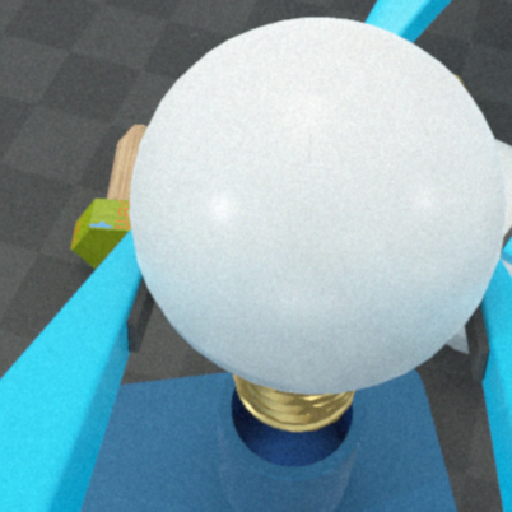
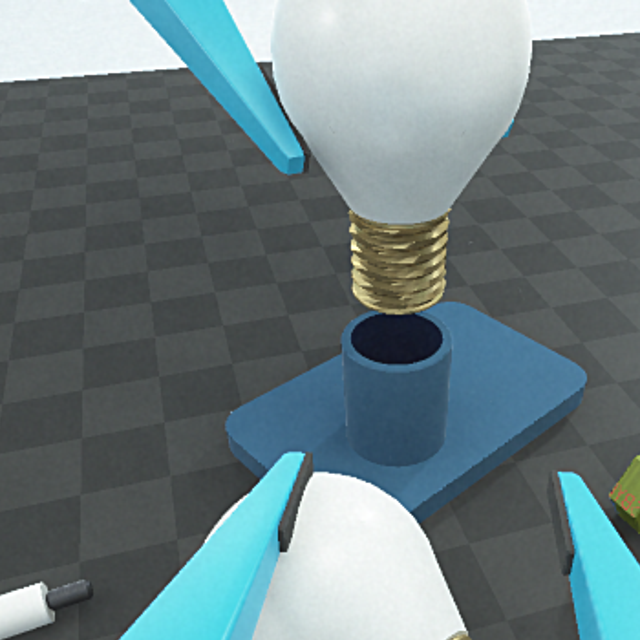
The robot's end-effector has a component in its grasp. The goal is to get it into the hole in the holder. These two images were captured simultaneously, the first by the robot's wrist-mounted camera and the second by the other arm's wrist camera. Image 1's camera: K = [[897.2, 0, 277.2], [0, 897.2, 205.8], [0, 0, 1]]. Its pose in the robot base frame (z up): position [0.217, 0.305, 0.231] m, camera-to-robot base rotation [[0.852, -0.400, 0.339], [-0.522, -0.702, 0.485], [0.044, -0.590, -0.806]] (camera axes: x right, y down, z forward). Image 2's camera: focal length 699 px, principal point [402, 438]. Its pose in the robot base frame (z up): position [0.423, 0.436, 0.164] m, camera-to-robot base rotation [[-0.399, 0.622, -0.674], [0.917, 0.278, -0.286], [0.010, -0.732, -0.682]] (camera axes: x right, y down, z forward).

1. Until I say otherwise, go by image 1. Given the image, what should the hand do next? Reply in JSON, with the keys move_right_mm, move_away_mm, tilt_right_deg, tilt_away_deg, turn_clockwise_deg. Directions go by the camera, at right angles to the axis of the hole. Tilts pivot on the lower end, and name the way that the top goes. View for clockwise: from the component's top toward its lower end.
{"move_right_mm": 0.3, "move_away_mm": -0.3, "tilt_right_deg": 0, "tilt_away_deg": 0, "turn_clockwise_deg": 0}
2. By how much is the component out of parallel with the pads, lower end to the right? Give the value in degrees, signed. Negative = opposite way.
-2
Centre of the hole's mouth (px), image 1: [292, 407]
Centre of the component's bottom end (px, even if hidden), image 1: [295, 375]
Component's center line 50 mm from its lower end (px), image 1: [312, 239]
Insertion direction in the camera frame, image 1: [-0.04, 0.59, 0.81]
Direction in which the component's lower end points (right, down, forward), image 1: [-0.04, 0.59, 0.81]
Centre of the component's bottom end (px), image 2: [398, 291]
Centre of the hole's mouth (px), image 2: [396, 337]
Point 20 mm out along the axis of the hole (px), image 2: [397, 276]
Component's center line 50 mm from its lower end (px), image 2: [400, 99]
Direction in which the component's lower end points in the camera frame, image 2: [-0.01, 0.73, 0.68]
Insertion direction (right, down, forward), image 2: [-0.01, 0.73, 0.68]
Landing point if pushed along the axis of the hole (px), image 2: [398, 337]
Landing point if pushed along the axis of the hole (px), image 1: [291, 405]
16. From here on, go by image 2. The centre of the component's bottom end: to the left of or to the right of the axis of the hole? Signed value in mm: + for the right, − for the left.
0
